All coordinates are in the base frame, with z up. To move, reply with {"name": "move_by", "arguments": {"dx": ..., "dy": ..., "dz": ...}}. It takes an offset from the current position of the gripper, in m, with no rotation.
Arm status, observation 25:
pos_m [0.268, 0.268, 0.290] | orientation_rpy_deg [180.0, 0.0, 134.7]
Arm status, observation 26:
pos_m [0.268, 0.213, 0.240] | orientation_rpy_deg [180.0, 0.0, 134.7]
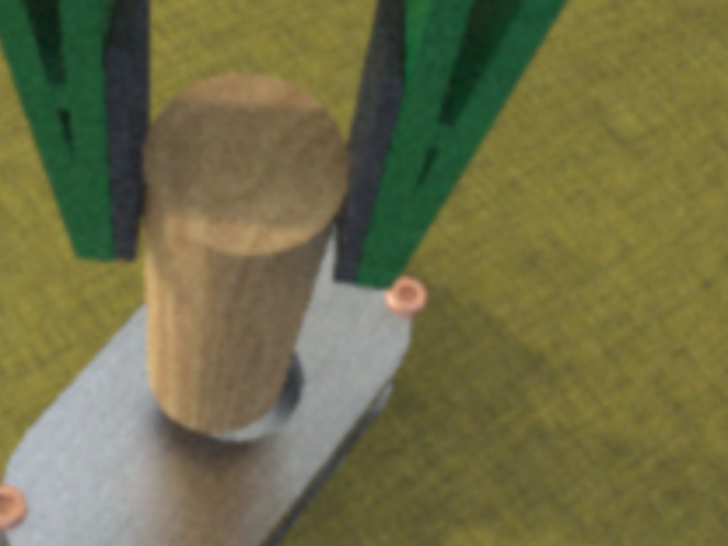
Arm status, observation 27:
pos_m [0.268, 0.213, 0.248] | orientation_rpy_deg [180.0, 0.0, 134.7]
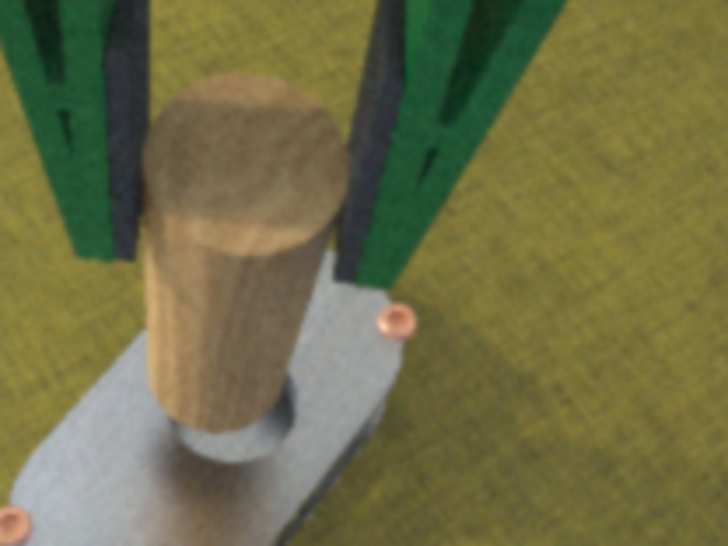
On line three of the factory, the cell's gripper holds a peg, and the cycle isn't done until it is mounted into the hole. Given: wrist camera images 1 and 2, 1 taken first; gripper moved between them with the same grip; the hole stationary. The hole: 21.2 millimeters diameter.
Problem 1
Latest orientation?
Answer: [180.0, 0.0, 134.7]
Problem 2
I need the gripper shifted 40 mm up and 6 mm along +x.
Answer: {"name": "move_by", "arguments": {"dx": 0.006, "dy": 0.000, "dz": 0.040}}
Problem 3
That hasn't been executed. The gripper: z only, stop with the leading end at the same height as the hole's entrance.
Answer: {"name": "move_by", "arguments": {"dx": 0.000, "dy": 0.000, "dz": -0.016}}
